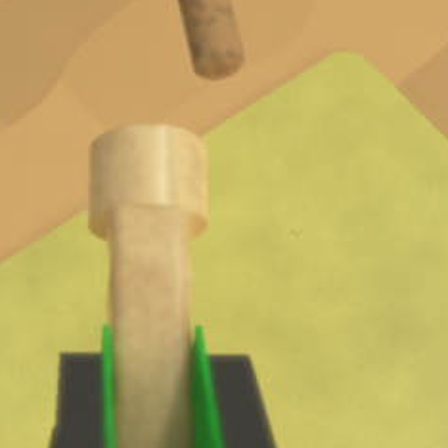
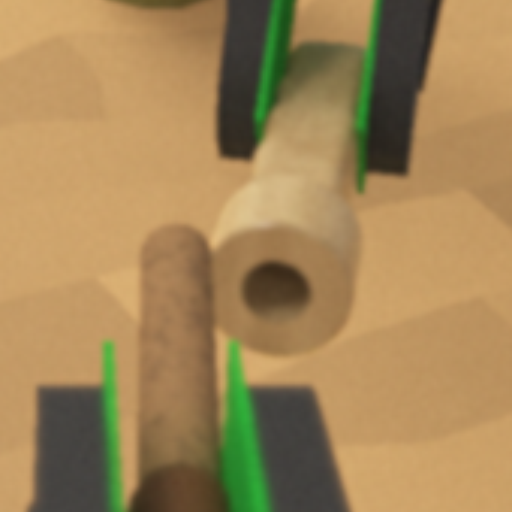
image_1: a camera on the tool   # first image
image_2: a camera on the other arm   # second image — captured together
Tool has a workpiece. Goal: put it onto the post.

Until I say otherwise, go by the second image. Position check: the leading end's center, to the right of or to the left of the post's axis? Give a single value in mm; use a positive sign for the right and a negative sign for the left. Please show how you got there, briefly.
Leading end at [276, 292], post at [175, 250]
Gap along the axis ≈ 4.5 mm
Pushed straight on, it lands at [279, 321]
Its miss has a component of 98.4 px to the right
Scale that way ≈ 13.45 px/mm
Offset = 98.4 / 13.45 = 7.3 mm
Answer: 7.3
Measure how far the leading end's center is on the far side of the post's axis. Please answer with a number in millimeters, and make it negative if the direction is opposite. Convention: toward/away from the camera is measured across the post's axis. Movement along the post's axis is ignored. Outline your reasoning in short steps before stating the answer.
The second image: leading end at [276, 292], post at [175, 250]
The first image: leading end at [147, 147], post at [220, 70]
Let g be the gap along the axis, d the offset away from the second image's camera, and s the offset to the right in the second image
s ≈ 7.3 mm
In the second image it looks -3.4 mm out along the axis: 0.47 g - 0.88 d + 0.05 s = -3.4
In the first image it looks 5.7 mm out along the axis: 0.89 g + 0.42 d - 0.15 s = 5.7
Solving: g = 4.5 mm, d = 6.7 mm
Answer: 6.7
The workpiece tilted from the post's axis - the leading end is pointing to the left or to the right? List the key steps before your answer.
Leading end at [276, 292]
30 mm back along its center line: [317, 135]
If it were straight, that would be at [257, 131]
The difference has a component of 59.4 px to the right
At about 11.01 px/mm, that's 59.4 / 11.01 = 5.4 mm
Its rear end leans asin(5.4 / 30) = 10° that way, so its leading end points to the left
Answer: Left
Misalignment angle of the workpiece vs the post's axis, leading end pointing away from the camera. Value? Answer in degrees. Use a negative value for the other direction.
-1
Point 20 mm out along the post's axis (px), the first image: [264, 257]
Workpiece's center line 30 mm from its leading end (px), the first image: [149, 437]
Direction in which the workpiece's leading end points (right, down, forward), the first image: [0.01, -0.95, 0.32]
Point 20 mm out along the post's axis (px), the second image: [173, 137]
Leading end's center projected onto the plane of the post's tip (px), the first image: [138, 108]
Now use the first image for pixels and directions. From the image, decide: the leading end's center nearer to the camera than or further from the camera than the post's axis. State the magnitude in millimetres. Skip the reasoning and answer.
Further, 4.2 mm
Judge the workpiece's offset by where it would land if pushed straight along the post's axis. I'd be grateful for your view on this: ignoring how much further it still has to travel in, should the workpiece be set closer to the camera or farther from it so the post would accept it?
closer
